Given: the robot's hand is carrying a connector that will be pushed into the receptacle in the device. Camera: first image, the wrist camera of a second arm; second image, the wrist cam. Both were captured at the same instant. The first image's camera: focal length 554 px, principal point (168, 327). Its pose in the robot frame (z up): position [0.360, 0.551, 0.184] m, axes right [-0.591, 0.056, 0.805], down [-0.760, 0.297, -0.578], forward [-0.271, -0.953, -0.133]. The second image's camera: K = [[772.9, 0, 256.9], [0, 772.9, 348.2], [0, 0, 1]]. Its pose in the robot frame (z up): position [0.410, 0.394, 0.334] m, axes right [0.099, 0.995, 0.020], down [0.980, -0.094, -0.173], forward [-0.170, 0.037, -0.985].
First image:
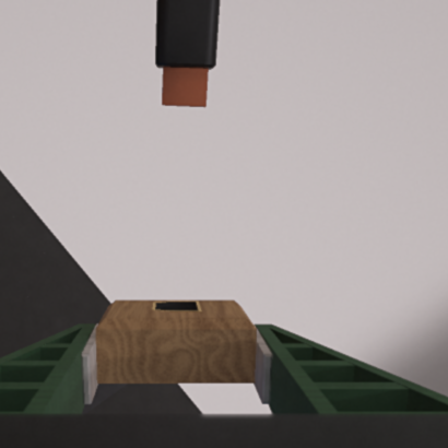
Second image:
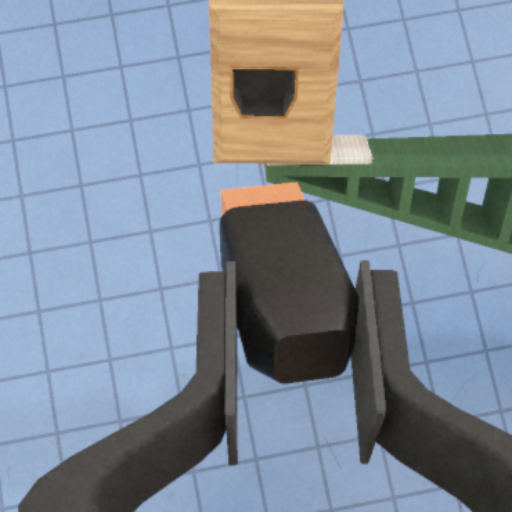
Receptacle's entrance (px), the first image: (176, 306)
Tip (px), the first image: (183, 106)
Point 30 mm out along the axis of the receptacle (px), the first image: (176, 191)
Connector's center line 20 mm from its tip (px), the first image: (186, 15)
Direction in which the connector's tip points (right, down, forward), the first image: [-0.04, 0.92, 0.39]
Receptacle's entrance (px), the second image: (263, 93)
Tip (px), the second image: (258, 211)
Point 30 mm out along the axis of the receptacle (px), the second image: (266, 160)
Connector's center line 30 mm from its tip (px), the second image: (296, 314)
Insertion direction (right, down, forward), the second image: [-0.02, -0.69, 0.72]
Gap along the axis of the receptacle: 51 mm
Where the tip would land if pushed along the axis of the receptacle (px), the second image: (255, 86)
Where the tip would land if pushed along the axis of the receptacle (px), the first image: (181, 304)
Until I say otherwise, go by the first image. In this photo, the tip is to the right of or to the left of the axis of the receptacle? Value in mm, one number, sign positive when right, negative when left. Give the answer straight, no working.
+1
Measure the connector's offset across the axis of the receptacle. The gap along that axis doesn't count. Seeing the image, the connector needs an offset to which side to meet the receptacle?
The left
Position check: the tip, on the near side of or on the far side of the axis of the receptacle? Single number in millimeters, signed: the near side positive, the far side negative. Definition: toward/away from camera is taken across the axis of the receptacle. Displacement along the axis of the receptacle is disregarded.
-2
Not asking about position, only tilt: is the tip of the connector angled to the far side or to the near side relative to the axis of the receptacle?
Far side
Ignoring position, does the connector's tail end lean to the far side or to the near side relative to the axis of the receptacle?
Near side
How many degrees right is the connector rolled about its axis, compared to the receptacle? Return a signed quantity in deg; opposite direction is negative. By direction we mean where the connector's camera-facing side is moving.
+0.7
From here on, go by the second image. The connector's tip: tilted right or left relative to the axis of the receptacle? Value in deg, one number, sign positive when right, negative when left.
-10.0
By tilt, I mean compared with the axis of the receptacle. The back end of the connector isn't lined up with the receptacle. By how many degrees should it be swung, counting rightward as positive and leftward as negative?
-10.0°
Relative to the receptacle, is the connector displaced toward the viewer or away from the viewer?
Toward the viewer
